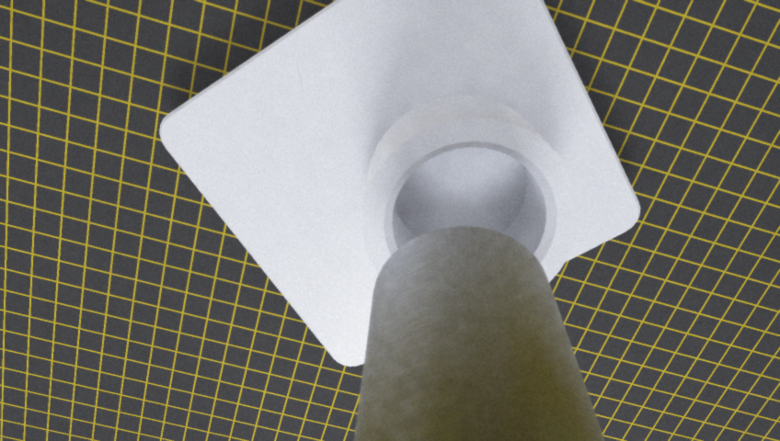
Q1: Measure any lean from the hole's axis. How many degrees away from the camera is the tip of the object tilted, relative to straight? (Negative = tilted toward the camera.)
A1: -4°

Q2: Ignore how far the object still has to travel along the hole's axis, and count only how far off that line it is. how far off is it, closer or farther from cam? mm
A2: farther, 5.8 mm

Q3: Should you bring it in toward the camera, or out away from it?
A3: In toward the camera

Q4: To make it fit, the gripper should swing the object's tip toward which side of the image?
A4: Left

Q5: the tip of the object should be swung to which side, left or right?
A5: left

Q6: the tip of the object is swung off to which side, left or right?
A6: right

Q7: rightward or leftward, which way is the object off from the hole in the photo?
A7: leftward
